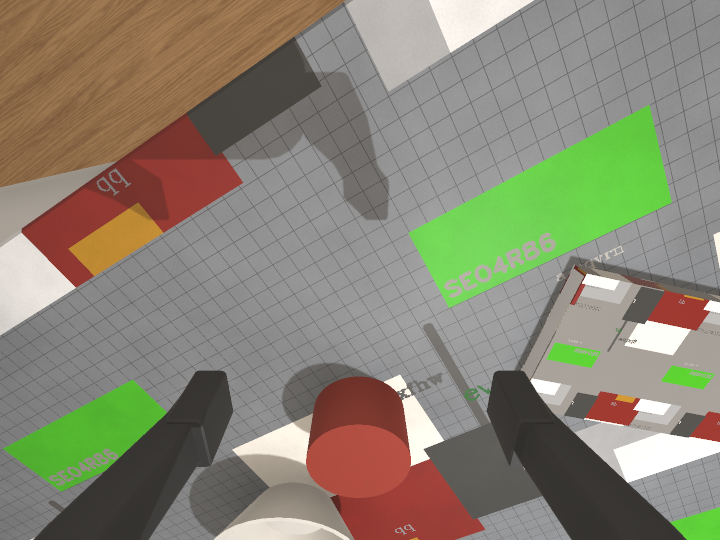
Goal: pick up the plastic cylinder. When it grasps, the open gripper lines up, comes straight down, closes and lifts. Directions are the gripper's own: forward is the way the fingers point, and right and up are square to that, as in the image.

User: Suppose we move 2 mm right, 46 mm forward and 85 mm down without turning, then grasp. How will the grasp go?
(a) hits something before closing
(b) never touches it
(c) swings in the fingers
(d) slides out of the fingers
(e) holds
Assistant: b
